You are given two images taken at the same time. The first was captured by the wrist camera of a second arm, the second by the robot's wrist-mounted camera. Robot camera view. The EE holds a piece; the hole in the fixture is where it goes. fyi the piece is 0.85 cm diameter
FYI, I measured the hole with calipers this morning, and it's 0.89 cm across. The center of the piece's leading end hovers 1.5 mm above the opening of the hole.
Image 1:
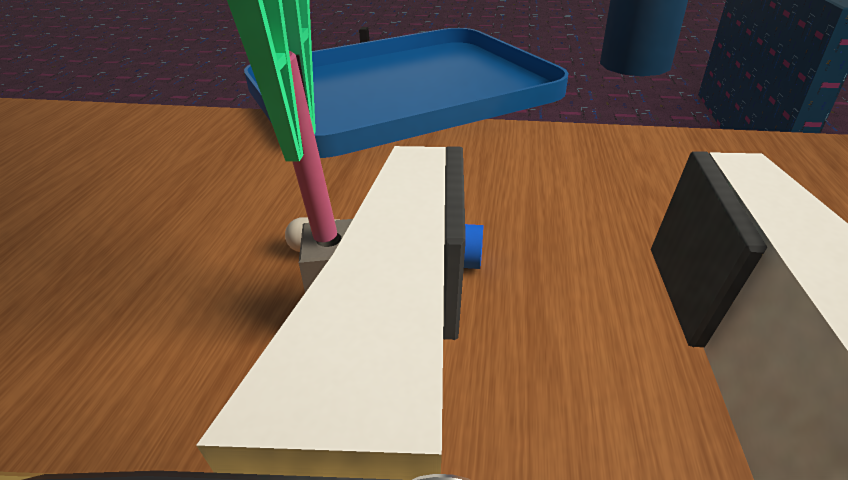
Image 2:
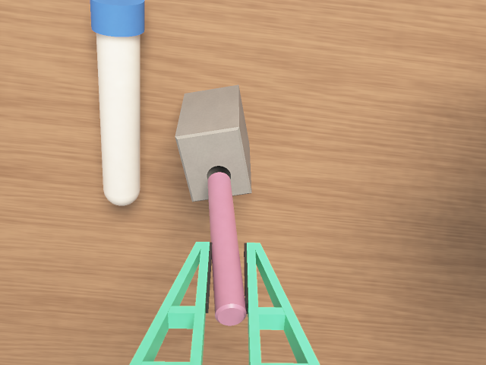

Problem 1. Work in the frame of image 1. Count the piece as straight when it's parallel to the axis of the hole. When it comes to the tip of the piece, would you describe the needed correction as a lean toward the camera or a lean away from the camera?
Toward

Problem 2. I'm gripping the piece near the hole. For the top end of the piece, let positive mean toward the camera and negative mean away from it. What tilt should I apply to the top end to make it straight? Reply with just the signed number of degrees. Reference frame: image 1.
-4

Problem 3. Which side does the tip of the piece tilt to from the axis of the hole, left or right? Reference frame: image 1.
right

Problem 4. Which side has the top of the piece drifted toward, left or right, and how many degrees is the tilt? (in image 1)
Left, 4°
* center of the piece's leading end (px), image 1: (325, 235)
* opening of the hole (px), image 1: (329, 239)
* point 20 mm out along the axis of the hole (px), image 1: (321, 190)
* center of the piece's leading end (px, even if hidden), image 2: (218, 180)
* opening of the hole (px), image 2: (218, 176)
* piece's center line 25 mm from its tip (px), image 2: (222, 223)
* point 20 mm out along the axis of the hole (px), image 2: (217, 207)
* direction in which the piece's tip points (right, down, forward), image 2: [-0.09, -0.57, 0.82]
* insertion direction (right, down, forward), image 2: [-0.01, -0.53, 0.85]
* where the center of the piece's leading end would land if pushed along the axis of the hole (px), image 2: (219, 178)
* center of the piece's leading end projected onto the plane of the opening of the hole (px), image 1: (326, 239)
